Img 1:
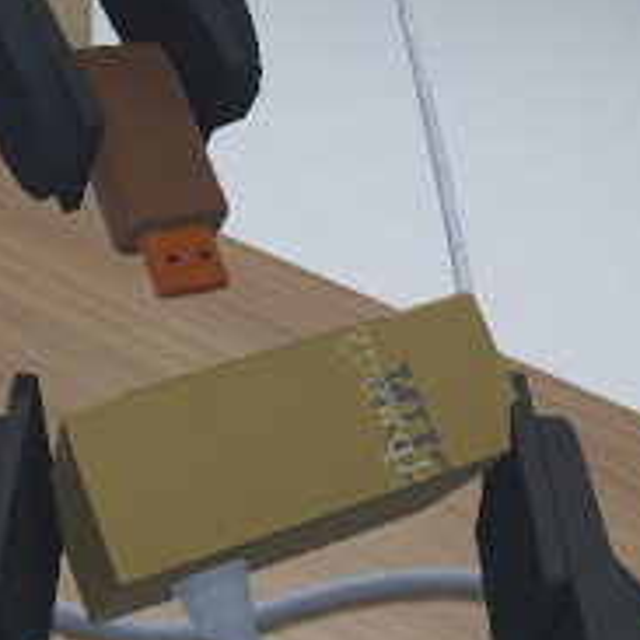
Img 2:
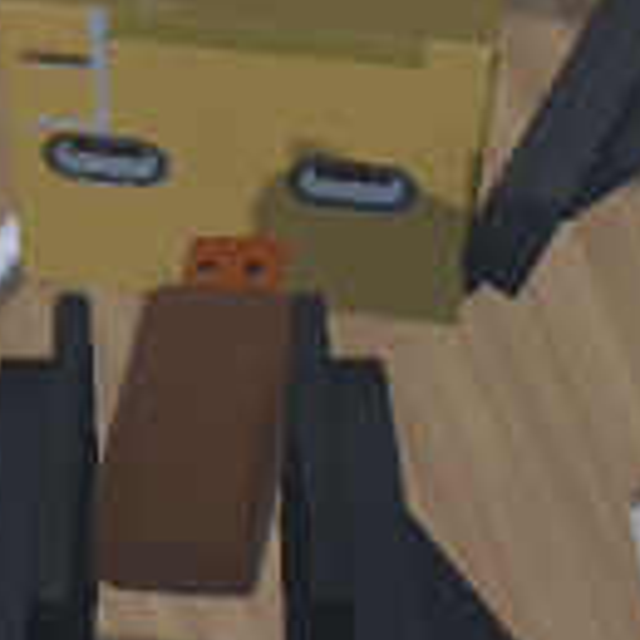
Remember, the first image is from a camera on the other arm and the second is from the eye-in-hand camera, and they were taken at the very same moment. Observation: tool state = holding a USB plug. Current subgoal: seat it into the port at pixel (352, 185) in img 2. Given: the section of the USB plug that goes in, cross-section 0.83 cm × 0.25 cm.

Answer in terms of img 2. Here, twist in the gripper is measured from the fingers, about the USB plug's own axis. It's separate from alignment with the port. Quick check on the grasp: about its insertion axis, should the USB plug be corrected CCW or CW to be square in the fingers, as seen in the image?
CW

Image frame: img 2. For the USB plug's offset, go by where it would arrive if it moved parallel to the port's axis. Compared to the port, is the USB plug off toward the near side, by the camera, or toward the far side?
Toward the near side, 2 mm.

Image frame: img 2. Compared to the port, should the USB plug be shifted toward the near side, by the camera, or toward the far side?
Toward the far side, 2 mm.

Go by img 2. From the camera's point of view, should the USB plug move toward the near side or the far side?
Toward the far side.

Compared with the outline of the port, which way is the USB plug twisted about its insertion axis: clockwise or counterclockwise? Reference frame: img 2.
It's twisted counterclockwise.

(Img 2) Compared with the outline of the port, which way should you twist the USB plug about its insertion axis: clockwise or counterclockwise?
Twist it clockwise.

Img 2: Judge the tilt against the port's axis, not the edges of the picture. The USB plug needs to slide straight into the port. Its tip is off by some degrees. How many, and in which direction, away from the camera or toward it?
5 degrees, toward the camera.

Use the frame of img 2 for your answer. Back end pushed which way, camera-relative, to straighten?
Toward the camera.

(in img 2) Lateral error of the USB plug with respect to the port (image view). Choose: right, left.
Left

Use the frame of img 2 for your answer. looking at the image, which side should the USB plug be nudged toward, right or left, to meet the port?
right

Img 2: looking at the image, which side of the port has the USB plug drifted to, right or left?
left
